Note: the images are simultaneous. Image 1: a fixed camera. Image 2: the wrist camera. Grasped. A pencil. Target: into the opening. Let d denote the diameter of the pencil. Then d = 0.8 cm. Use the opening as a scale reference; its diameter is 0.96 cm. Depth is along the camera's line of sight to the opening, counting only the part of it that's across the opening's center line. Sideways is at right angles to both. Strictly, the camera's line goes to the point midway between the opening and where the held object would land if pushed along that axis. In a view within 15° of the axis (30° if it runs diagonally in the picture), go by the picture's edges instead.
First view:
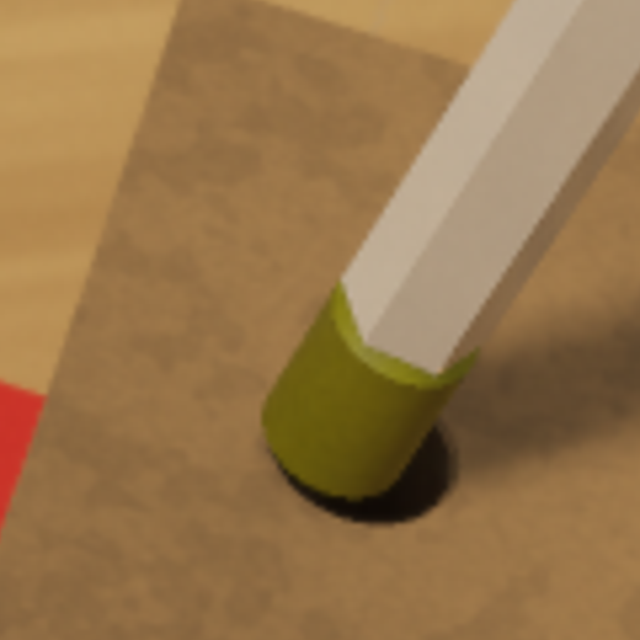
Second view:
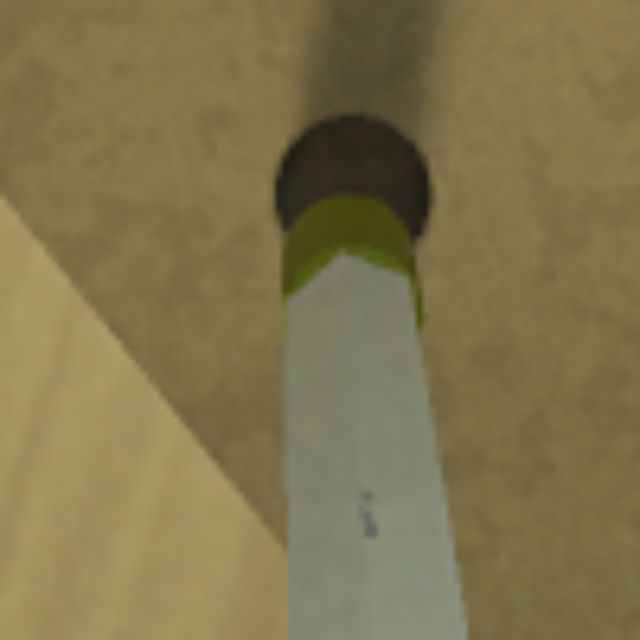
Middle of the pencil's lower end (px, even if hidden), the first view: [326, 445]
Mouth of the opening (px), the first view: [363, 448]
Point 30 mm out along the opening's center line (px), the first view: [512, 67]
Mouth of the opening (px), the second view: [352, 197]
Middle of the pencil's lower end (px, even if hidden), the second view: [347, 257]
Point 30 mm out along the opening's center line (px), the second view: [304, 437]
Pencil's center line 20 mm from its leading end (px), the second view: [357, 380]
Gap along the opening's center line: 0.17 cm
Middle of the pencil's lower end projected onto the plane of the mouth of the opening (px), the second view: [349, 246]
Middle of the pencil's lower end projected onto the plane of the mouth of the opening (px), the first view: [318, 466]

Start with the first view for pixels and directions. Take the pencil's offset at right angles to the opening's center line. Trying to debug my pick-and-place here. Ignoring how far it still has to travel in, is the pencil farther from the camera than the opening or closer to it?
Closer

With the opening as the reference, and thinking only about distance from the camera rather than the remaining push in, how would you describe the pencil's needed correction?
Further from the camera

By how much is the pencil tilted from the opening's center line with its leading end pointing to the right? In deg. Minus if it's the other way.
-8.0
